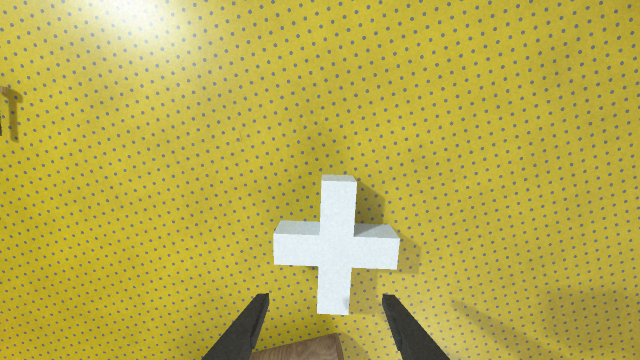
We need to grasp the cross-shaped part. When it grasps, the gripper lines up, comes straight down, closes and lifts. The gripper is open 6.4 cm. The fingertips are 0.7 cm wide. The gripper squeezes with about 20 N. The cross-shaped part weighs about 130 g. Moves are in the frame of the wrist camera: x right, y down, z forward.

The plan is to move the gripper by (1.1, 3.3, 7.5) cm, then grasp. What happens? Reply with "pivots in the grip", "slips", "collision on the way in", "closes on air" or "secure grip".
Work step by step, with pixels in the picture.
Open fingertips: (300, 292) and (372, 292)
Their height above the table: 1.4 cm
Way in: clear.
The fingers overlap it by 1.5 cm from their tips.
Width at the pads: 2.6 cm
Once gripped, the pads press on it head-on.
Weight: about 130 g
Center of mass: (334, 243), 4.7 cm horizontally from the middle of where it's gripped
The pads can hold that.
Answer: secure grip

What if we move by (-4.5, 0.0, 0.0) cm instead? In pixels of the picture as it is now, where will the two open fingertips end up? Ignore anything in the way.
(190, 297) and (302, 298)

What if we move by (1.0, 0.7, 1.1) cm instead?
(288, 300) and (392, 301)

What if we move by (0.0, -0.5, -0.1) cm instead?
(268, 289) and (382, 290)

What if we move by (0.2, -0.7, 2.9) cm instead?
(280, 266) and (372, 267)

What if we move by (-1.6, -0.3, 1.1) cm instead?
(247, 284) and (351, 284)

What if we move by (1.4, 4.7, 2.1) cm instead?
(298, 351) and (395, 353)

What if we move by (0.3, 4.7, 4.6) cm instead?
(286, 328) and (370, 329)
